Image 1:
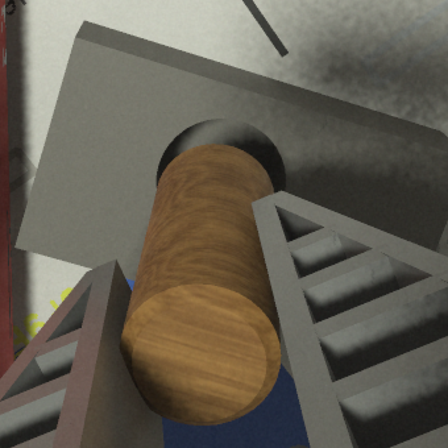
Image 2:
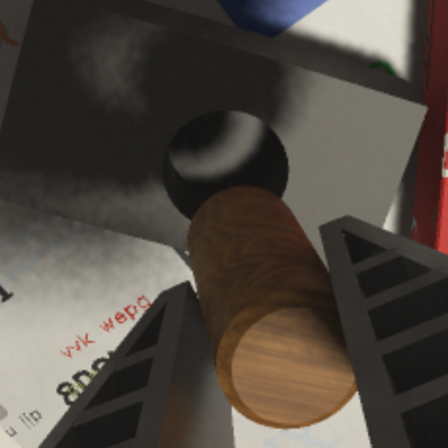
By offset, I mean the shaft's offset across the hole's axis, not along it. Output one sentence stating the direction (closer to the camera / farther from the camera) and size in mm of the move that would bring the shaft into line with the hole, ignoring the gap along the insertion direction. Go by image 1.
Move it 5 mm farther from the camera.
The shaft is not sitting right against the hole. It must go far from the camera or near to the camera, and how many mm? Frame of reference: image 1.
Far from the camera, by 5 mm.
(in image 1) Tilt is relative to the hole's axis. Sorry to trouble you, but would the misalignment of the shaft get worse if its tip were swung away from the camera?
No
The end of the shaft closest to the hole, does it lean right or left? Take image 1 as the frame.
It leans right.
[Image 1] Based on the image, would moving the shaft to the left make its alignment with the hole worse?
Yes
